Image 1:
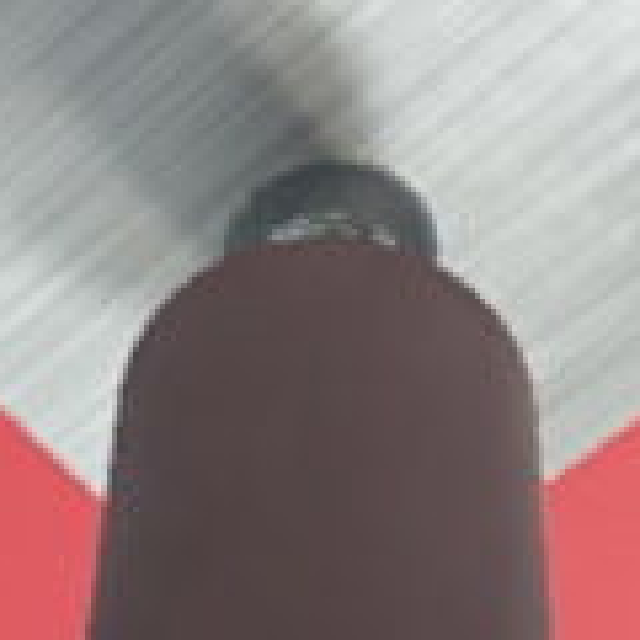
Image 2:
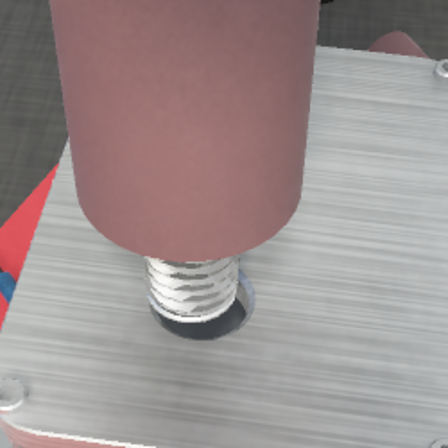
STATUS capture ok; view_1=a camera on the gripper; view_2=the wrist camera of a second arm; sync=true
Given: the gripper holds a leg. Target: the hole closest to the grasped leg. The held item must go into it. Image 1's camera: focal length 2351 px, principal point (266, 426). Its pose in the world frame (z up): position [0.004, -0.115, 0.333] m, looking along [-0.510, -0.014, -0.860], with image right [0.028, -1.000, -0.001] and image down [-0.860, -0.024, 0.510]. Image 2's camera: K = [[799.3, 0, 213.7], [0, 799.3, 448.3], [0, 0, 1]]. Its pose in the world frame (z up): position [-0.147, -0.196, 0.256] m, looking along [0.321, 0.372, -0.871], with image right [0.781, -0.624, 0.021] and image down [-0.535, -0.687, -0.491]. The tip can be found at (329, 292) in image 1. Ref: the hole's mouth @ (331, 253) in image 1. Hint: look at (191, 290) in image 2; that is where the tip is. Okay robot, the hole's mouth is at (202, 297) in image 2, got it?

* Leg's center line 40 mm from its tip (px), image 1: (322, 539)
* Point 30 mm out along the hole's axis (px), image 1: (340, 426)
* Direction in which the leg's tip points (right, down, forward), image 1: [0.04, -0.50, 0.87]
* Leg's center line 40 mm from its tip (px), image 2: (187, 77)
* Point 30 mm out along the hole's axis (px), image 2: (203, 161)
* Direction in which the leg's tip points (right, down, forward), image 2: [-0.01, 0.52, 0.85]
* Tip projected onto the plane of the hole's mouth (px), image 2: (191, 302)
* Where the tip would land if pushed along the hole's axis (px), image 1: (328, 274)
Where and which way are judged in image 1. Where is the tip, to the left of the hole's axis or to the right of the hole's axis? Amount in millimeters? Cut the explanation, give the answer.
0 mm
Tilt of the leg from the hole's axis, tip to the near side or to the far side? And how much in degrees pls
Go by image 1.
Far side, 0.9°
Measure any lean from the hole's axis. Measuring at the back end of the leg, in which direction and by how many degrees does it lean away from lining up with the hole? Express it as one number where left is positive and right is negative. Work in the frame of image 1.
+2.0°
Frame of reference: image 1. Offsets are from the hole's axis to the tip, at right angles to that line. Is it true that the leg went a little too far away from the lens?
Yes
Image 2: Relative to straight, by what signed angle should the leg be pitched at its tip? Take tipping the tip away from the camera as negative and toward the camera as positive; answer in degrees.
-2.0°
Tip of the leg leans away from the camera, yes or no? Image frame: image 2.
No
